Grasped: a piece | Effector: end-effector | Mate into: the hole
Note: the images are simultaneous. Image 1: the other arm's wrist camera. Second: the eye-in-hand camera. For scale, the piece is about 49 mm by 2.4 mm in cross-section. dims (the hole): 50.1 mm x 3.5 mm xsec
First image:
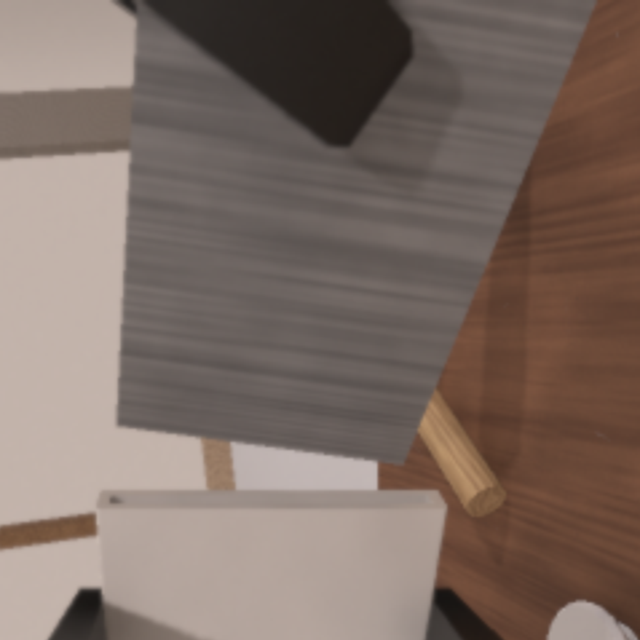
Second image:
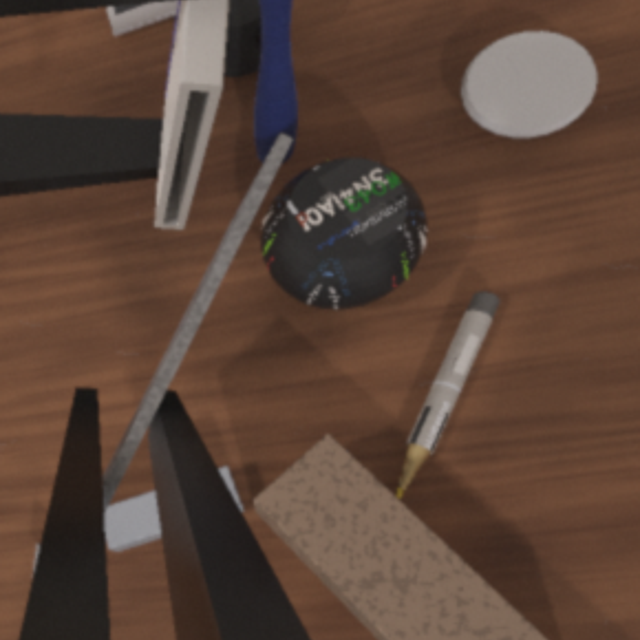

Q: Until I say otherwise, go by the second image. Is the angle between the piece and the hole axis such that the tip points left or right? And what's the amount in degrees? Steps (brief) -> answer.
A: Tip at x=255, y=189
50 mm back along its center line: x=147, y=405
If it were straight, that would be at x=240, y=425
The difference has a component of 95.0 px left
At about 5.03 px/mm, that's 95.0 / 5.03 = 18.9 mm
Its back end leans asin(18.9 / 50) = 22° that way, so its tip points right
So: right, 22°

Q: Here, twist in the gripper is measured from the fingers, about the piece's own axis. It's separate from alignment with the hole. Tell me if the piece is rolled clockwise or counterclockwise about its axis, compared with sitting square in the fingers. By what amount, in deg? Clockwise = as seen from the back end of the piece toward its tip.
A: counterclockwise, 2°

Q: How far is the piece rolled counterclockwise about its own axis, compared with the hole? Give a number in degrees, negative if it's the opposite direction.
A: -2

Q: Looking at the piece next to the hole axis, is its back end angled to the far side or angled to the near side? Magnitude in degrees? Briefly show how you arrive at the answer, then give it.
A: If it were straight, the piece would be seen about 61° from end-on
It's seen about 66° from end-on
Its back end leans 66 - 61 = 5° to the far side, so its tip points to the near side
So: far side, 5°

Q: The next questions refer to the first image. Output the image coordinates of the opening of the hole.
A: x=269, y=499

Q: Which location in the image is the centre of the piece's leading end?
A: x=261, y=442

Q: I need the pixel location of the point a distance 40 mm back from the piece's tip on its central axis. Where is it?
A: x=315, y=205

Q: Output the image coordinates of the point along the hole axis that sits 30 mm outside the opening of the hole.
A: x=278, y=294

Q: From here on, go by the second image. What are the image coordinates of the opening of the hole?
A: x=182, y=169

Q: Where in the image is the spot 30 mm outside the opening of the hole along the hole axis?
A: x=171, y=304

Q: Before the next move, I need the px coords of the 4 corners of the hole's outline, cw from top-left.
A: x=189, y=90, x=210, y=91, x=176, y=225, x=162, y=224

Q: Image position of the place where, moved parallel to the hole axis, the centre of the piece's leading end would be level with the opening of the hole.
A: x=256, y=172

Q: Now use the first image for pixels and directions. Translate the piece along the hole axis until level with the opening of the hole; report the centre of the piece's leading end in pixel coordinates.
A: x=260, y=463

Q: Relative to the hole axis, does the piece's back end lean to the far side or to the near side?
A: near side

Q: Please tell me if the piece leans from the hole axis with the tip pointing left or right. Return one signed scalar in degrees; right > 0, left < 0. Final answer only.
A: -9

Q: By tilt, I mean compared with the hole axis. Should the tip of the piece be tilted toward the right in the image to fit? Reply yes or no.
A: yes

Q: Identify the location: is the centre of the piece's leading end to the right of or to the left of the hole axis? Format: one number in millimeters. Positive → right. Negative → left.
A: -1.8
